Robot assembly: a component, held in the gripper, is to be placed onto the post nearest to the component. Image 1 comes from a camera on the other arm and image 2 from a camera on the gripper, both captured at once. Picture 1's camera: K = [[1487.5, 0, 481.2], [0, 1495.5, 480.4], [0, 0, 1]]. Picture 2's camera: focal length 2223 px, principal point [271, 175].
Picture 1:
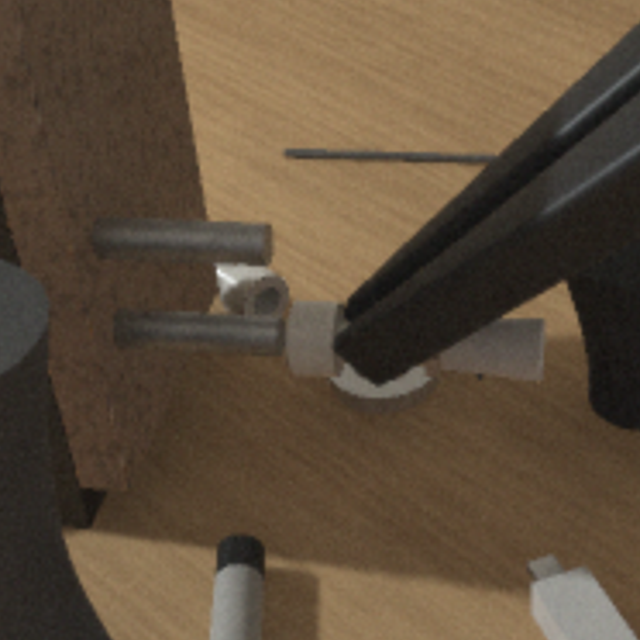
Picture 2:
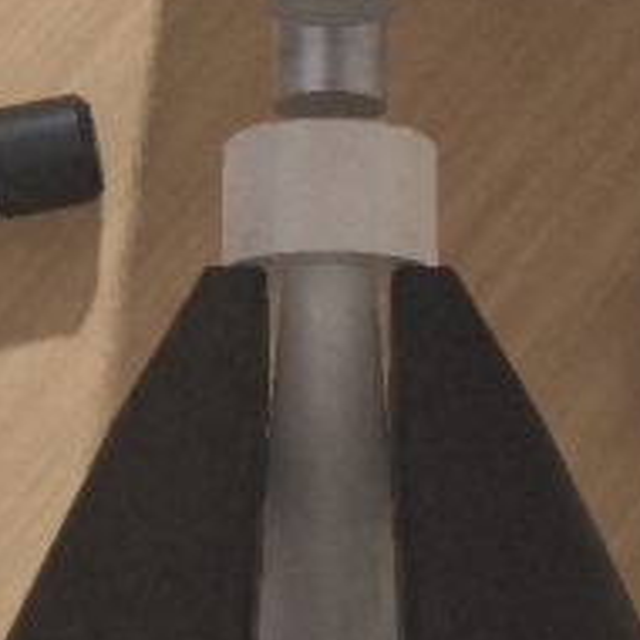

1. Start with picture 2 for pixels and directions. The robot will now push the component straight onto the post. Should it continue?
Yes. It's lined up and straight, so guide it straight on.
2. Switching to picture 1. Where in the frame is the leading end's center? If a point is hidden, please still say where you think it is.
[294, 337]
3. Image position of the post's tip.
[281, 336]
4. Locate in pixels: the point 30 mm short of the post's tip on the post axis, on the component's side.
[435, 344]
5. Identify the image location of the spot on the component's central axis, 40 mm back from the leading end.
[501, 347]
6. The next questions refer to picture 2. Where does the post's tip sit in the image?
[329, 107]
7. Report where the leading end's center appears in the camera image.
[329, 146]
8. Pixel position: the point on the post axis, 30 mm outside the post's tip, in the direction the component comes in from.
[328, 558]
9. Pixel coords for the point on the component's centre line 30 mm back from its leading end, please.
[328, 601]
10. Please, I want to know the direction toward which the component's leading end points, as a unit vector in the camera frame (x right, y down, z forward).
[0.01, -0.97, 0.26]
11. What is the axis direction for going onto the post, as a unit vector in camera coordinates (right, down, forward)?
[0.01, -0.97, 0.26]
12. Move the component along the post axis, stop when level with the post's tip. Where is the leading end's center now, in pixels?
[329, 107]
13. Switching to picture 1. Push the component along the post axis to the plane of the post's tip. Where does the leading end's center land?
[281, 336]
